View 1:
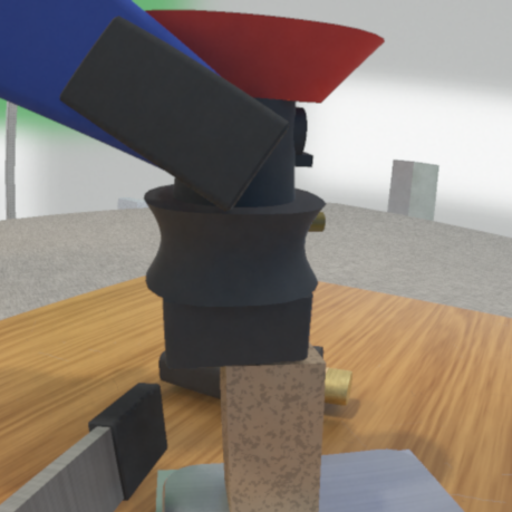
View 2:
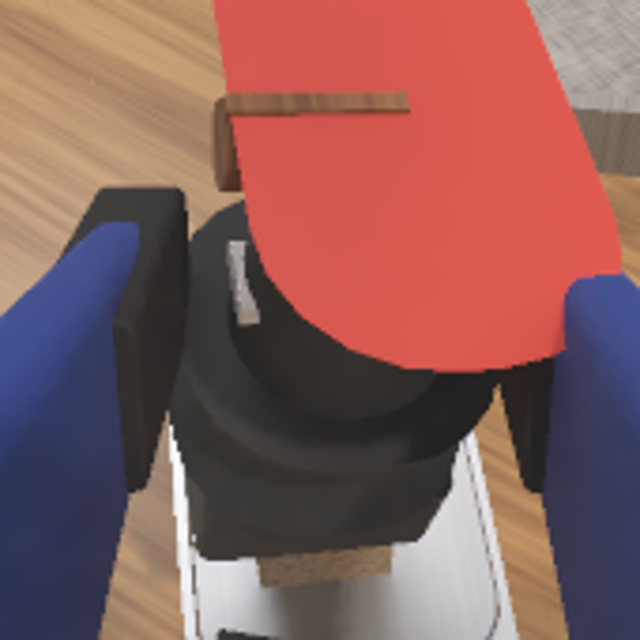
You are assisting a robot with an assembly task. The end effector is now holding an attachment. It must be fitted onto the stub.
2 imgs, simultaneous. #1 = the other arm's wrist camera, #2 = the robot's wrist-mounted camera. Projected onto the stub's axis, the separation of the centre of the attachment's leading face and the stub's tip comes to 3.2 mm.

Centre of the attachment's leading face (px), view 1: (229, 333)
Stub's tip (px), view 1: (268, 349)
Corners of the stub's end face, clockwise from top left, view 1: (219, 336), (303, 334), (326, 362), (226, 366)
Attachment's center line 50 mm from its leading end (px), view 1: (238, 119)
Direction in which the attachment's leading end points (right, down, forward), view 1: [-0.11, 0.90, 0.41]
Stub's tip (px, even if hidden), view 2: (312, 402)
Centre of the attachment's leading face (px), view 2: (295, 450)
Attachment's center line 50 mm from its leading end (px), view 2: (365, 233)
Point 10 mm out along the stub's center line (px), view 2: (311, 367)
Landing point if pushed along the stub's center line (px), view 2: (296, 460)
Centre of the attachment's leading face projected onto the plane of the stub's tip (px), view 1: (230, 345)

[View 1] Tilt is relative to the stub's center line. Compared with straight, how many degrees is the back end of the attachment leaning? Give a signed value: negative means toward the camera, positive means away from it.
-10.4°

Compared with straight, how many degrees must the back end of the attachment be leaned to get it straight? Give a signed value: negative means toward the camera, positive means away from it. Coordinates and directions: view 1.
+10.4°

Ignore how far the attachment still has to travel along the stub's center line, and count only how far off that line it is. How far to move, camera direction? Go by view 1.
2 mm toward the camera.

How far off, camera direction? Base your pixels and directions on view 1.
2 mm too far from the camera.

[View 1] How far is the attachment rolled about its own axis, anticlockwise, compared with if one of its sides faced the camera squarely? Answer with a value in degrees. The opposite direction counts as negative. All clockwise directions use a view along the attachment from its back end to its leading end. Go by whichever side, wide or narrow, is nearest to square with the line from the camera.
7.7

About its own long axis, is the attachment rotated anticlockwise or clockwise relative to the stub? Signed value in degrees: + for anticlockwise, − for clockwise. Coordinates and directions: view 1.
3.0

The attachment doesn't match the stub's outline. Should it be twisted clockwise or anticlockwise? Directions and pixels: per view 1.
clockwise

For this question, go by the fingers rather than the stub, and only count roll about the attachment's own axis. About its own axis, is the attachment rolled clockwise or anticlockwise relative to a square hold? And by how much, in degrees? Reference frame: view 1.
Anticlockwise, 10.7°
